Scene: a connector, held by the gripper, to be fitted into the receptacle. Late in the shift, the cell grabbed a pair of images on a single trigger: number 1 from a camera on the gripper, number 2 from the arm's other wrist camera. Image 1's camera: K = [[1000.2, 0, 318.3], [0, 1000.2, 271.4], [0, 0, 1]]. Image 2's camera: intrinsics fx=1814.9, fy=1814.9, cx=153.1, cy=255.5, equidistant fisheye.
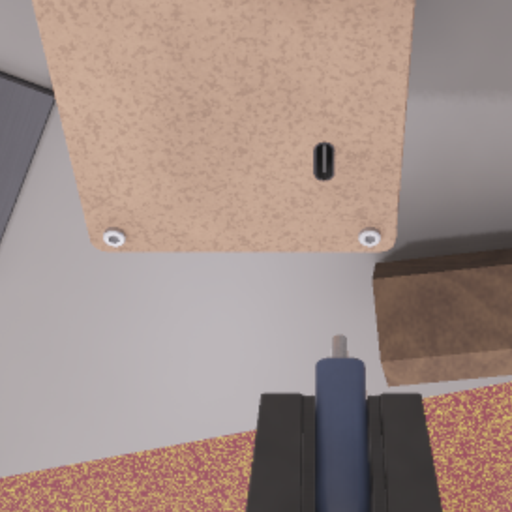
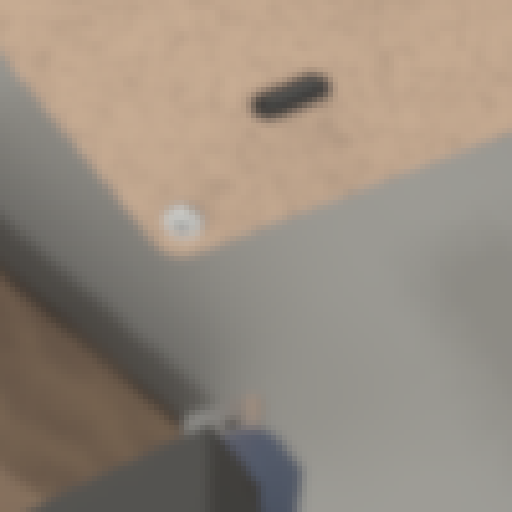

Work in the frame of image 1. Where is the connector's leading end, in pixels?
(339, 349)

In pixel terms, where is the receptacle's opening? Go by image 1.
(324, 161)

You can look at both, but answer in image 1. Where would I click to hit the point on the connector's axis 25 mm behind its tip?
(341, 484)

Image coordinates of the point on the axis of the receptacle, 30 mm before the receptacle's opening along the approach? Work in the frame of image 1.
(324, 279)

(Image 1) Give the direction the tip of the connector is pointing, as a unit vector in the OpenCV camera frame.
[0.00, -0.74, 0.67]

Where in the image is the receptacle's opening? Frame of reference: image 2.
(290, 96)

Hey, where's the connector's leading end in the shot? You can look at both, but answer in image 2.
(226, 411)

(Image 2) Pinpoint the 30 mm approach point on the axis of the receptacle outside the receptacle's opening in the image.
(259, 289)

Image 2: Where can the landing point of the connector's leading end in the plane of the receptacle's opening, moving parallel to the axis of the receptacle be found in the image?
(275, 122)

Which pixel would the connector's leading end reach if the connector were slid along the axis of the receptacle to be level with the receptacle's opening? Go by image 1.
(336, 174)

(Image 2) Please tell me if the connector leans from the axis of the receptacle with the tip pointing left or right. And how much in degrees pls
0.0 degrees

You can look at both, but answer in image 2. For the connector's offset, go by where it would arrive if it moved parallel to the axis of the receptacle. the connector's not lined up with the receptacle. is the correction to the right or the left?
to the right

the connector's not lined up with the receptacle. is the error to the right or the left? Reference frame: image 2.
to the left

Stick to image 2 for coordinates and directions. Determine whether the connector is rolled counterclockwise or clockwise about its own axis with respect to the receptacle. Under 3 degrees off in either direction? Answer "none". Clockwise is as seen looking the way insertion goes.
none

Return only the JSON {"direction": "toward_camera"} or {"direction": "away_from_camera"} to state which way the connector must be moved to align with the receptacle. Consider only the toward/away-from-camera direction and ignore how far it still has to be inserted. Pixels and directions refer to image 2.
{"direction": "toward_camera"}

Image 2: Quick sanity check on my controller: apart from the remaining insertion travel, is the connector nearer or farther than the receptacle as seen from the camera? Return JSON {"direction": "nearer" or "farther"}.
{"direction": "farther"}
